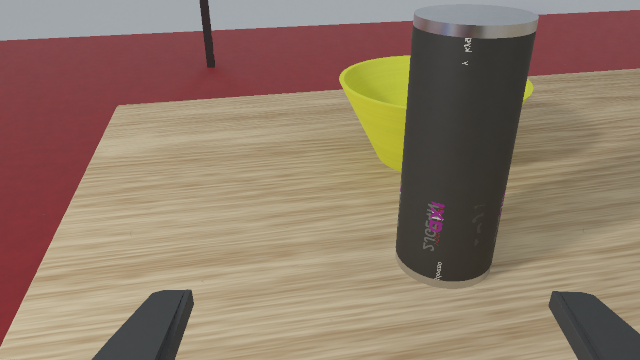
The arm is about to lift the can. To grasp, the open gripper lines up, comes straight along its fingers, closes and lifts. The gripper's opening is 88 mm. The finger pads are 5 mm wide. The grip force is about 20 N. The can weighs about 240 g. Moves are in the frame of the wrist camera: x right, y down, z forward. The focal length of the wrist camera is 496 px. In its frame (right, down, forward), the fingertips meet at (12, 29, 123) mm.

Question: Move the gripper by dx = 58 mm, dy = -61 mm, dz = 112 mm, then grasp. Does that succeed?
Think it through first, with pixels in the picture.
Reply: Open fingertips: (374, 113) and (562, 113)
Their height above the table: 90 mm
Way in: clear.
The fingers overlap it by 20 mm from their tips.
Width at the pads: 50 mm
Once gripped, the pads press on it about 15° from head-on.
Weight: about 240 g
Center of mass: (456, 151)
The pads can hold that.
Answer: Yes.

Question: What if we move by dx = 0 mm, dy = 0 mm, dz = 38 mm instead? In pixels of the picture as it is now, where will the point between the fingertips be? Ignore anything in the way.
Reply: (358, 269)

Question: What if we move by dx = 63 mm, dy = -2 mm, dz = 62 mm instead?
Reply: (521, 250)

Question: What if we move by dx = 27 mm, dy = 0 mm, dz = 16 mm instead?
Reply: (462, 283)

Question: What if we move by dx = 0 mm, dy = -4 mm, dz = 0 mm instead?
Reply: (370, 282)
